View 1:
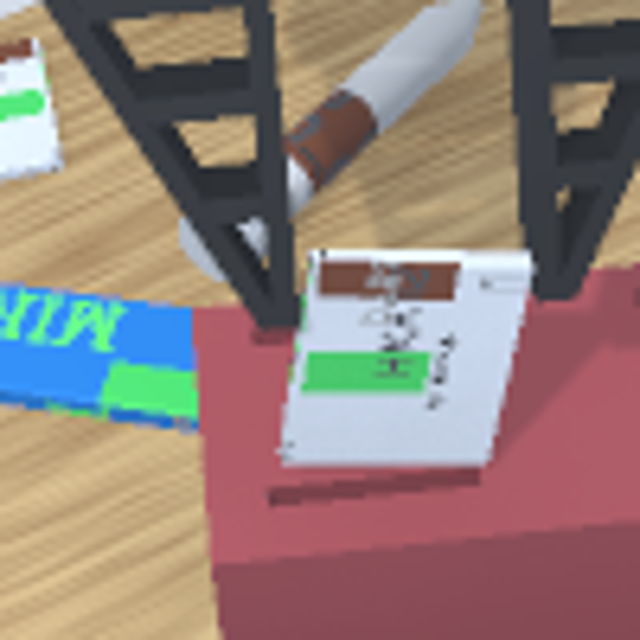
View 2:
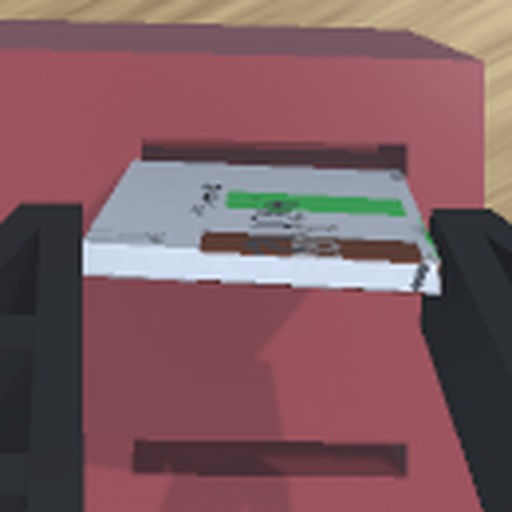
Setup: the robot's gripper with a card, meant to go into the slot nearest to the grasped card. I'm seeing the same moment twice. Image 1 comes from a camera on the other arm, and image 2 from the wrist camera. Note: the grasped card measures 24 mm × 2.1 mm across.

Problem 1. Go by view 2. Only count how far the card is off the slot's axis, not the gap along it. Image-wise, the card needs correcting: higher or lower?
Higher
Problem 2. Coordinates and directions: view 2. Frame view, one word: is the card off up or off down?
down
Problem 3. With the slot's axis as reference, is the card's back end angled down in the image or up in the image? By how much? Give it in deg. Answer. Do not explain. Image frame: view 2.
Up, 1°
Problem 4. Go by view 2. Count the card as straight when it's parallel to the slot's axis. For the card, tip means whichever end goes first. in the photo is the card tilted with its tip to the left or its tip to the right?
right
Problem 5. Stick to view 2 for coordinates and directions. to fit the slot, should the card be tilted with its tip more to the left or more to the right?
left
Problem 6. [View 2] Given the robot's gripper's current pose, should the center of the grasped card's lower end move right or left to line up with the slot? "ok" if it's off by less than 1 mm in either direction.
Right
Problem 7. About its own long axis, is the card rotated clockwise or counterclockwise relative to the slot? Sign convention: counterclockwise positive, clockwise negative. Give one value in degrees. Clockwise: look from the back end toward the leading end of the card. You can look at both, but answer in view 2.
0
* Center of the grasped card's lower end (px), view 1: (383, 458)
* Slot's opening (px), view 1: (373, 486)
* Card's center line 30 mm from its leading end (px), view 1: (419, 269)
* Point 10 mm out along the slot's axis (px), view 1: (370, 428)
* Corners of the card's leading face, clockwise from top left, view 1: (279, 451), (484, 452), (486, 465), (280, 465)
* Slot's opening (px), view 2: (275, 158)
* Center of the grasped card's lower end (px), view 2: (266, 177)
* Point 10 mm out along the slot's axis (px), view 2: (293, 180)
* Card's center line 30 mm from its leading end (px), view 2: (258, 261)
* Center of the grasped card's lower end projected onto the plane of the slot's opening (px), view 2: (260, 170)
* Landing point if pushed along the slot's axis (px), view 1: (384, 478)
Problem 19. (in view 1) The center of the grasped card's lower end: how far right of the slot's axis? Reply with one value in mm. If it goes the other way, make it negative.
1.3
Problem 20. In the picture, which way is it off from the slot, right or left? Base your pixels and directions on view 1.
right
